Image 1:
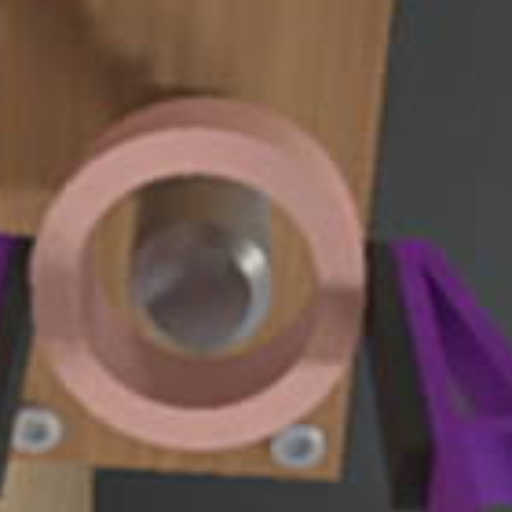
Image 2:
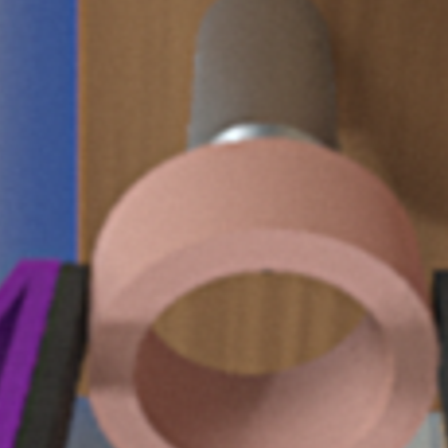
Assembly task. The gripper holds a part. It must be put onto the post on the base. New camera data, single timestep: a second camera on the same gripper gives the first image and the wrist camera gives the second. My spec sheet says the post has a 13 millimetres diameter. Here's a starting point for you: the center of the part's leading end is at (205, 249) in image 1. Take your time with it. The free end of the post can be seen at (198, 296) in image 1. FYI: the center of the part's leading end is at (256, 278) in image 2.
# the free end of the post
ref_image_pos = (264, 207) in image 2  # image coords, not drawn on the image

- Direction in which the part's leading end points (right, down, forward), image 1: [0.10, -0.34, 0.94]
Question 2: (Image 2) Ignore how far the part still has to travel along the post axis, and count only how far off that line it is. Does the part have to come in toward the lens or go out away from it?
in
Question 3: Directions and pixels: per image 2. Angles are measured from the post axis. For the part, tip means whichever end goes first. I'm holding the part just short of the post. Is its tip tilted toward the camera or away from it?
Toward the camera.
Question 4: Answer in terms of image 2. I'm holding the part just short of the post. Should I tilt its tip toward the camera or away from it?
Away from the camera.
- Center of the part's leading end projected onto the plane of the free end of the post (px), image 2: (256, 267)
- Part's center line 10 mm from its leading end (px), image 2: (261, 353)
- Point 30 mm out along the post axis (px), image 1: (188, 472)
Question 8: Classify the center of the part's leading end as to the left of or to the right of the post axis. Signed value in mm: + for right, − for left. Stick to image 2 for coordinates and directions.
-0.7
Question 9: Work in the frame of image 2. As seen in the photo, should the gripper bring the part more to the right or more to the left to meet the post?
It should bring it more to the right.
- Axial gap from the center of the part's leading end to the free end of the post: 1.9 mm
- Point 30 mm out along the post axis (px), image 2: (265, 404)
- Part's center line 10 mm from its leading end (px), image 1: (197, 283)
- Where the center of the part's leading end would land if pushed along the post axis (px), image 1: (205, 240)
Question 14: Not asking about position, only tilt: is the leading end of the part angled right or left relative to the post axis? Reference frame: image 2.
Left
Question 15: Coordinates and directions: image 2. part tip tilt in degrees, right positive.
-2
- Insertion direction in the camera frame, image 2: [0.04, -0.52, 0.85]
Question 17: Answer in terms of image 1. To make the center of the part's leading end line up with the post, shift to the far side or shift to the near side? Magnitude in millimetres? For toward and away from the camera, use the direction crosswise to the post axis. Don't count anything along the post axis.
Far side, 5.3 mm
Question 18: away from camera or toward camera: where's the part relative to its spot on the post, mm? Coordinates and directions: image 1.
toward camera, 5.3 mm
